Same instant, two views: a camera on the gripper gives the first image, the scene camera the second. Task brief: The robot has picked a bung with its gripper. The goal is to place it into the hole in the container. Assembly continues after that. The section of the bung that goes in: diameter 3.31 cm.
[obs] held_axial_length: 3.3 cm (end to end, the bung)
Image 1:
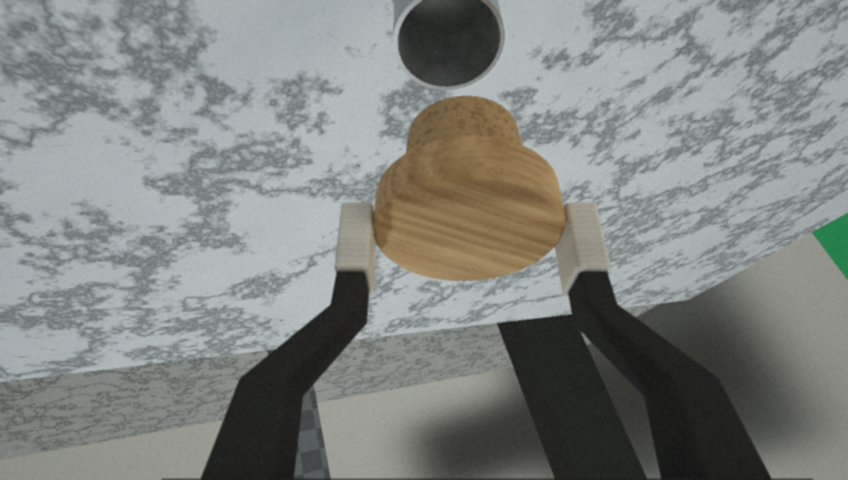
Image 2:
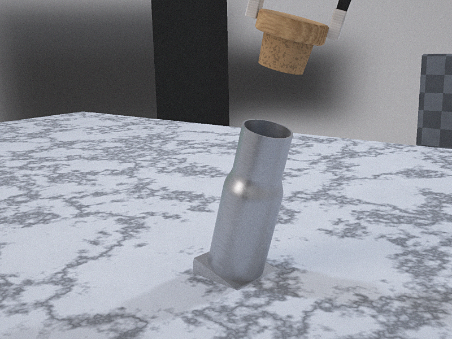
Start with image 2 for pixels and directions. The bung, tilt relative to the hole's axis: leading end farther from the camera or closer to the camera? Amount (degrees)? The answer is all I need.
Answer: closer, 3 degrees
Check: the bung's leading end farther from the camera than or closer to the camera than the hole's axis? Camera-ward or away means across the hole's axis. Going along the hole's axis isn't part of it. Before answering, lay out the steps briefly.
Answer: Image 2: leading end at (280, 67), hole at (267, 128)
Image 1: leading end at (462, 138), hole at (448, 43)
Let g be the gap along the axis, d the offset away from image 2's camera, and s the offset to the right in image 2
s ≈ -1.0 mm
In image 2 it looks 41.0 mm out along the axis: 0.95 g + 0.32 d = 41.0
In image 1 it looks 24.9 mm out along the axis: 0.54 g + 0.84 d - 0.02 s = 24.9
Solving: g = 42.4 mm, d = 2.4 mm
Answer: farther
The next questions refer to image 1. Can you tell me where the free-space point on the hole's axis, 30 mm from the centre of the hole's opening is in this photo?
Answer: (455, 102)
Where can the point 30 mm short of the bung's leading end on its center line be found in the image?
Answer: (467, 227)
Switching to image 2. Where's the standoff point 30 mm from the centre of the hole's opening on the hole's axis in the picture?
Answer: (277, 87)
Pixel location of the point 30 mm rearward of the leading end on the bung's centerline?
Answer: (293, 22)
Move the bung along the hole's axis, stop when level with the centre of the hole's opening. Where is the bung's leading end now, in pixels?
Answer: (266, 127)
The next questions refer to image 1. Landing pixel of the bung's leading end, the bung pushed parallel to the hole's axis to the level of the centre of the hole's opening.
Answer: (452, 50)
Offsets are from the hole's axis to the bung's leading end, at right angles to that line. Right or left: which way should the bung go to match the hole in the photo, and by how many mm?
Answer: Left, 0.9 mm
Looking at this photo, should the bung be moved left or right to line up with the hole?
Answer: It should be moved left.
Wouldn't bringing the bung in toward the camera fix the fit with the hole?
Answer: Yes
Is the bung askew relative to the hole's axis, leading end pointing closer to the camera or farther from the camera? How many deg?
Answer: closer, 3 degrees
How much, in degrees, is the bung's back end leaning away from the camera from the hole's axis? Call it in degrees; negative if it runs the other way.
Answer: 3
